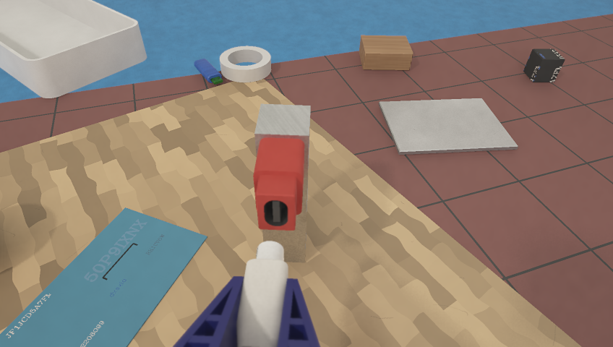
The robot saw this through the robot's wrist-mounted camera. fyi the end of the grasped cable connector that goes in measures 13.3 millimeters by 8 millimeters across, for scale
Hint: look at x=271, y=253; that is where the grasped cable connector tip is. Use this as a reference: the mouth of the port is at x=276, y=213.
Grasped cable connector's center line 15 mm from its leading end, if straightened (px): x=266, y=296
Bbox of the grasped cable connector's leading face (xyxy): [258, 240, 283, 265]
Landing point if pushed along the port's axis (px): x=276, y=213
